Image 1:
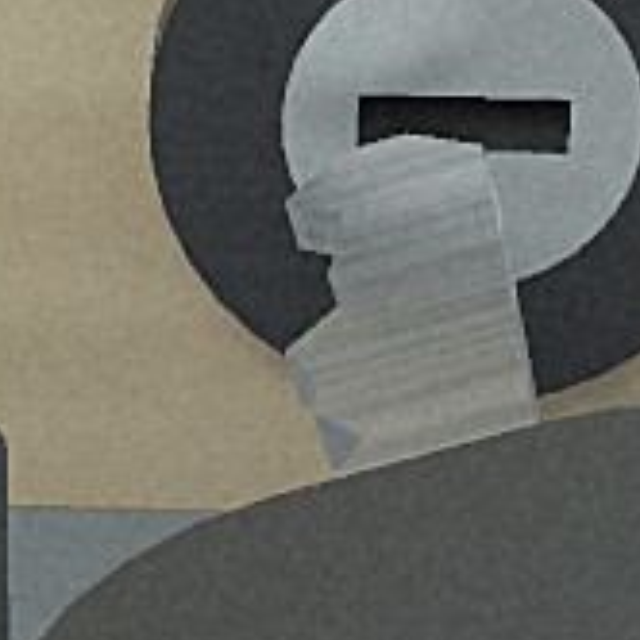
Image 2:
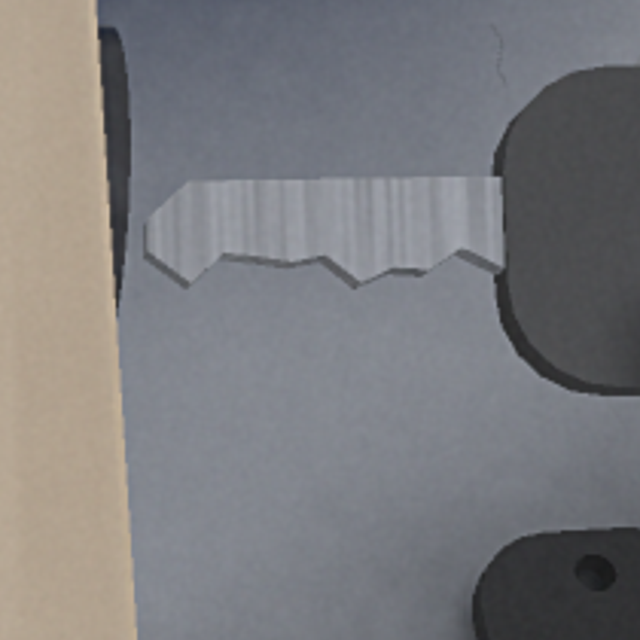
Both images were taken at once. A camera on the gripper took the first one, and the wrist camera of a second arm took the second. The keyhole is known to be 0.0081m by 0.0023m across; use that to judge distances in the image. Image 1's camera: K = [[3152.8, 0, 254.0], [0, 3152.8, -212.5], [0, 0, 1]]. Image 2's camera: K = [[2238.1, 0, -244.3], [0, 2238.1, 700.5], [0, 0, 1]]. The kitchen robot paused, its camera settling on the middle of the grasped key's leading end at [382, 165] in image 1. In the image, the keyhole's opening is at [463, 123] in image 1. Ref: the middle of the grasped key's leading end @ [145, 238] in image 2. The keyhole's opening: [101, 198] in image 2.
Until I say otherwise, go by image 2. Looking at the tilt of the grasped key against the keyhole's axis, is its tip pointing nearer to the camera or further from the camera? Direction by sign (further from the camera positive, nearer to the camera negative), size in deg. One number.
1

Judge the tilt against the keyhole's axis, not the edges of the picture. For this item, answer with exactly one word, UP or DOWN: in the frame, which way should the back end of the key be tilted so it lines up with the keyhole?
DOWN

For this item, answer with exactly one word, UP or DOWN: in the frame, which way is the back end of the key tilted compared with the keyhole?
UP

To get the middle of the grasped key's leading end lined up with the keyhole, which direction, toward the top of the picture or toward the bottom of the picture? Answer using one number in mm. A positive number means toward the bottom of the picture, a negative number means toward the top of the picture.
-2.8

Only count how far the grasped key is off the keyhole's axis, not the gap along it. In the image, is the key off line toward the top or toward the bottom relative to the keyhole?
Toward the bottom

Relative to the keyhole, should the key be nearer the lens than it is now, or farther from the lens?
Farther

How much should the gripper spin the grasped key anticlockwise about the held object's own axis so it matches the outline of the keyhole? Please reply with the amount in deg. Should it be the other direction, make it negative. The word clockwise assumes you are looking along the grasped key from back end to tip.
-18

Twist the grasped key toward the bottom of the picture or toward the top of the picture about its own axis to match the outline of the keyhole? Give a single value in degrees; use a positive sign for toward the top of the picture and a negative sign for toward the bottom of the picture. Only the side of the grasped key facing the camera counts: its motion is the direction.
18
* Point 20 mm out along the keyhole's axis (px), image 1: [496, 375]
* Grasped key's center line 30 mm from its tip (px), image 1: [428, 584]
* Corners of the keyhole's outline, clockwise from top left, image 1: [358, 93], [571, 99], [568, 153], [356, 148]
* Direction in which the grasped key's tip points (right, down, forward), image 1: [0.00, -0.27, 0.96]
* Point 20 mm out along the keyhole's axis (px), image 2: [377, 201]
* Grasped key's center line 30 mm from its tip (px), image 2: [564, 232]
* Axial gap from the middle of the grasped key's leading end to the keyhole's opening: 3.0 mm
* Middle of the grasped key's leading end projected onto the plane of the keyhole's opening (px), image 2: [103, 238]
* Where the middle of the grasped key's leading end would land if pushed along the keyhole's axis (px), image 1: [380, 132]

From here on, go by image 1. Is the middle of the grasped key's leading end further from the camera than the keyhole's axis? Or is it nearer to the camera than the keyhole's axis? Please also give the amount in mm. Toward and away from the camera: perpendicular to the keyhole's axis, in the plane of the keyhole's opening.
Further, 0.1 mm
